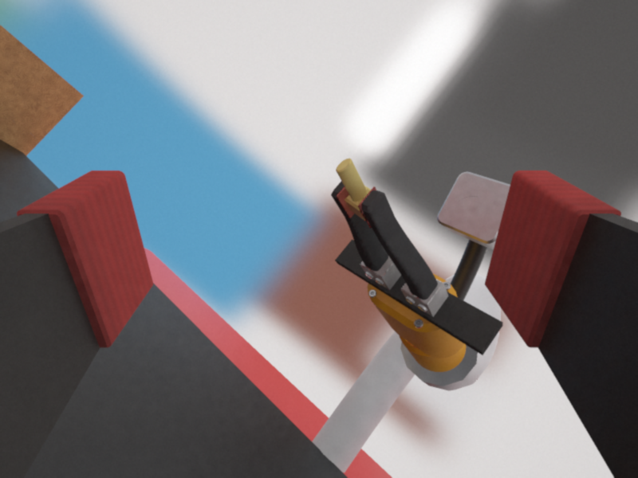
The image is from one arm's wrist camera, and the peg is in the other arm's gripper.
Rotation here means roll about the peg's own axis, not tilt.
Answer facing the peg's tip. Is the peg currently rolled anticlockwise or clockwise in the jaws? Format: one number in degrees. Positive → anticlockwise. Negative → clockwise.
-9
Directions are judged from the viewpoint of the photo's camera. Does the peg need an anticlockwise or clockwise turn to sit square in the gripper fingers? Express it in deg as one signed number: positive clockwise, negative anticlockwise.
-9
